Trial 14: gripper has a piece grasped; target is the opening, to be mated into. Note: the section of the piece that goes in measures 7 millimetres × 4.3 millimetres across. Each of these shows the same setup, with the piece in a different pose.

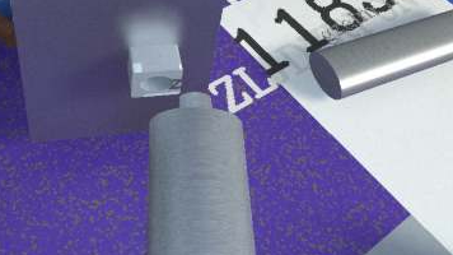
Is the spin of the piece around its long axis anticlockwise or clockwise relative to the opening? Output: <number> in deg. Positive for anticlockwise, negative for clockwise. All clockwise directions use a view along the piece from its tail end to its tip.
-1.2
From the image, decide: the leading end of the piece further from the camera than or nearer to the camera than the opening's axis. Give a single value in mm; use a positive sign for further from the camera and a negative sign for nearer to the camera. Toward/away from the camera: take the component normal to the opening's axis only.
-7.8
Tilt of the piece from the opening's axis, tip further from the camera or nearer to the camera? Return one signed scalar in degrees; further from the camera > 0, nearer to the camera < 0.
1.9
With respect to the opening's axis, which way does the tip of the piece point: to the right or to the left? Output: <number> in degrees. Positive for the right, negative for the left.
8.2
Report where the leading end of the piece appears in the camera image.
(195, 98)
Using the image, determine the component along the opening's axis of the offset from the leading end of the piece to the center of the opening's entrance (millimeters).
12.2

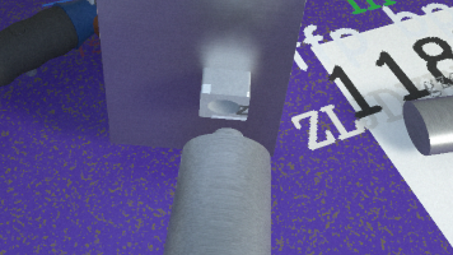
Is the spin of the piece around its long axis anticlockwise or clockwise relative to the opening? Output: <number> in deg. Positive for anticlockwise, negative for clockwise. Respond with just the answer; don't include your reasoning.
-0.3
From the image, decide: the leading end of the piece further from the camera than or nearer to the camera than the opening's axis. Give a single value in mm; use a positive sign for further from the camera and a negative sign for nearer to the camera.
-2.5
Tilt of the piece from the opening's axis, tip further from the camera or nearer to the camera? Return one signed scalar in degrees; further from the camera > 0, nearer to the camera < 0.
15.1
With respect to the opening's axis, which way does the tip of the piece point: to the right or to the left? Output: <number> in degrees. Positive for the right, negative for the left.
1.1
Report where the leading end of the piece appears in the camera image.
(228, 135)
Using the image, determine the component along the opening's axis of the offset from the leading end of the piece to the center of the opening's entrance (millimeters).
10.1

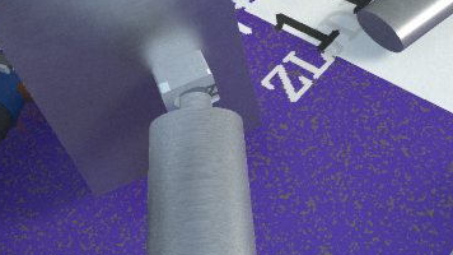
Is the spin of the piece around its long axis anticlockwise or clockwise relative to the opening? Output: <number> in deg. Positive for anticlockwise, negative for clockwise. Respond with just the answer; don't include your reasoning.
-6.7
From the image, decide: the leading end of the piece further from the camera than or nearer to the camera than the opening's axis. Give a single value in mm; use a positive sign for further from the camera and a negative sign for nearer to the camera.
-1.0
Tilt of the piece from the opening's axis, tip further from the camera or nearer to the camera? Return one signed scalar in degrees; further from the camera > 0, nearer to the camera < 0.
-0.8
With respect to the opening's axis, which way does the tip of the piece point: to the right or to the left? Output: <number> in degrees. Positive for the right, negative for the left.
17.1
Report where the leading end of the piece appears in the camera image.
(195, 98)
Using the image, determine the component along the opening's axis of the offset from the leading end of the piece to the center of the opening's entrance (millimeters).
1.6

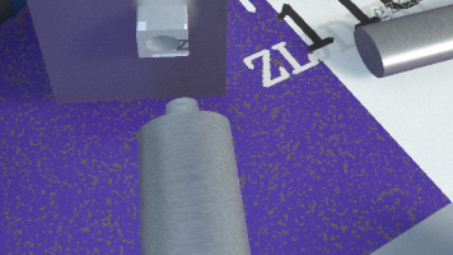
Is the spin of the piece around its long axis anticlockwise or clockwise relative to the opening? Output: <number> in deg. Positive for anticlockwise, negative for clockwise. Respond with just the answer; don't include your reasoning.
4.5
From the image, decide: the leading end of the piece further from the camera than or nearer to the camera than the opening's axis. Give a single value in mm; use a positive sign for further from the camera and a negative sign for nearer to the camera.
2.0
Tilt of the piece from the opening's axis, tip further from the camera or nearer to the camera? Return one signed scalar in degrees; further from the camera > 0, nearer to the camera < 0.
2.5
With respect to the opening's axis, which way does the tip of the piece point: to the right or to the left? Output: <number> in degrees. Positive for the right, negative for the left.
-3.2
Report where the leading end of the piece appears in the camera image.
(181, 104)
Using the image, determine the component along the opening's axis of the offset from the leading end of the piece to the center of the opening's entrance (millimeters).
16.3
